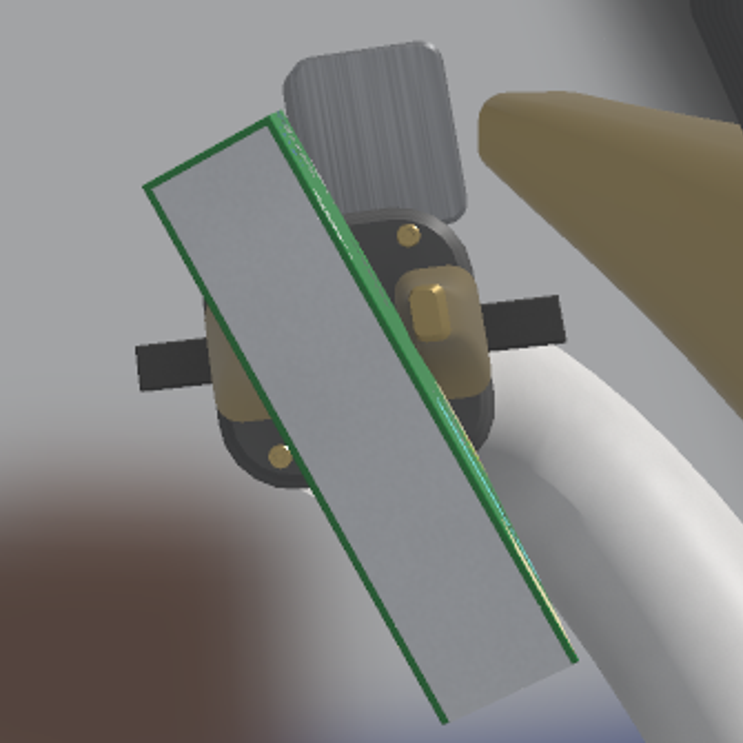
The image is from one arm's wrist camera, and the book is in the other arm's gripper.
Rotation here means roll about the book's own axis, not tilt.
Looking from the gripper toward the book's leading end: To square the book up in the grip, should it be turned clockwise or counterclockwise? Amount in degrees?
Counterclockwise, 21°
